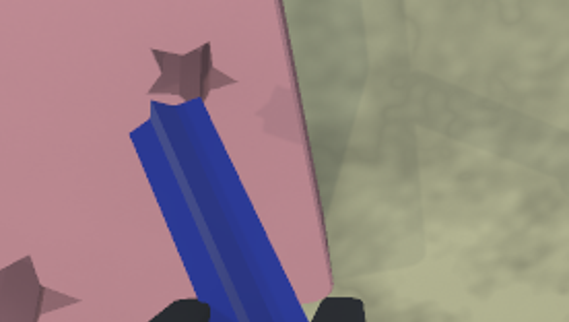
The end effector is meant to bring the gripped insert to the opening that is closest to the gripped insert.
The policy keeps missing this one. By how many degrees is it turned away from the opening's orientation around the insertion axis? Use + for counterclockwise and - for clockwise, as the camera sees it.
-21°
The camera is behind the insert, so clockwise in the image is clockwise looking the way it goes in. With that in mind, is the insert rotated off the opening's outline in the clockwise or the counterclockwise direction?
It's rotated off in the clockwise direction.
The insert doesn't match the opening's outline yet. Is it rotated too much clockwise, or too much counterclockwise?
It's rotated too much clockwise.
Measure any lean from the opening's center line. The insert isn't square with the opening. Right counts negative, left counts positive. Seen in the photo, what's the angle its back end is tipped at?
-19°
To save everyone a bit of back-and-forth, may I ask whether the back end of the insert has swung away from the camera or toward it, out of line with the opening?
Away
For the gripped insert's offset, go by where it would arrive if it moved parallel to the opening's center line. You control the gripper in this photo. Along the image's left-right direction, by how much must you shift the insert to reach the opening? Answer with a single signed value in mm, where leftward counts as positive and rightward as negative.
-3 mm
